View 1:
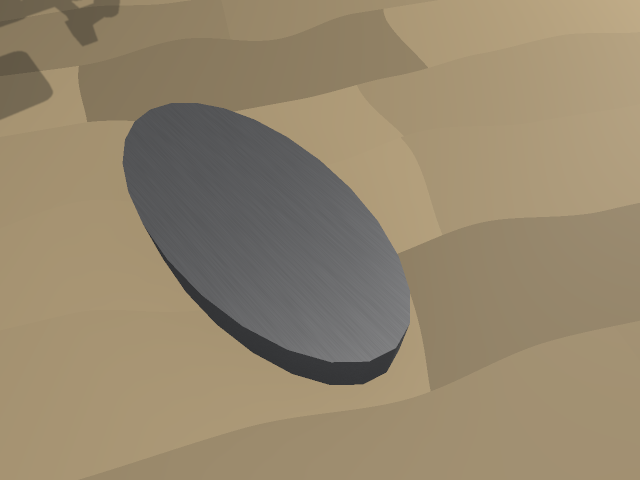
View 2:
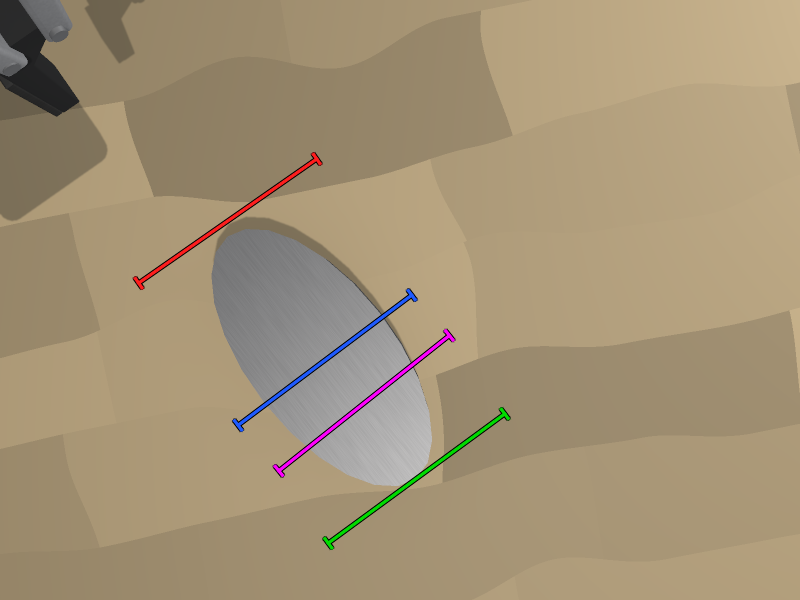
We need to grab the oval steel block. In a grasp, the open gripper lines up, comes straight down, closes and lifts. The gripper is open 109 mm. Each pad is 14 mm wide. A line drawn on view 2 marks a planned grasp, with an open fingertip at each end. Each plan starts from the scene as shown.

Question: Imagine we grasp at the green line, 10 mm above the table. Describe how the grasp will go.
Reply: It slips out as the fingers close.

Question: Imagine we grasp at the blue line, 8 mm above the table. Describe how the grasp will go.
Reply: It's held firmly, and lifts cleanly.
